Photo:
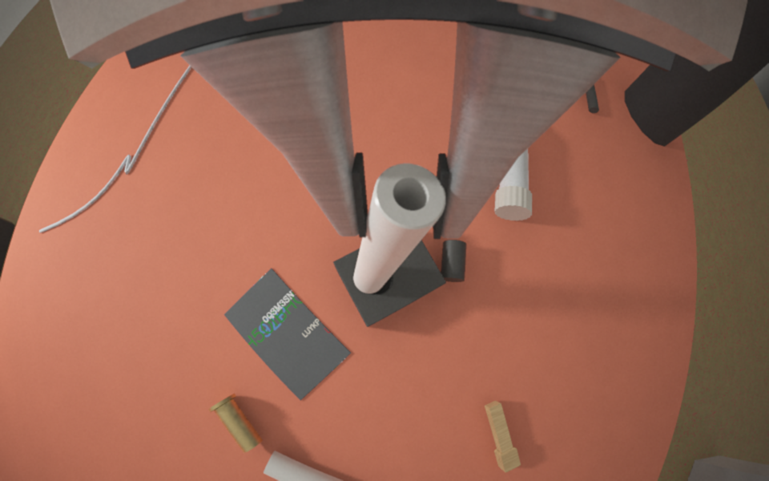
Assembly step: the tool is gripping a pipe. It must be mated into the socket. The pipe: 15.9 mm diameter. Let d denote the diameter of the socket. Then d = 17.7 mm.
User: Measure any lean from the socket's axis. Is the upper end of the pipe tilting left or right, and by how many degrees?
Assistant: Right, 3 degrees
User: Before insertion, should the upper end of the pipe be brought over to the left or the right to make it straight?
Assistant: left
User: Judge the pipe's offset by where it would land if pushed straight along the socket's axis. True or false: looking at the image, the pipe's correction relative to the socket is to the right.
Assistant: True
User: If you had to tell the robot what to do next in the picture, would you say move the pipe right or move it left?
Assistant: I'd say move it right.
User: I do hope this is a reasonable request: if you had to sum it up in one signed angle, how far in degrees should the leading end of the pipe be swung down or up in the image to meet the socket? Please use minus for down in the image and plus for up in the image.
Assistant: +2°
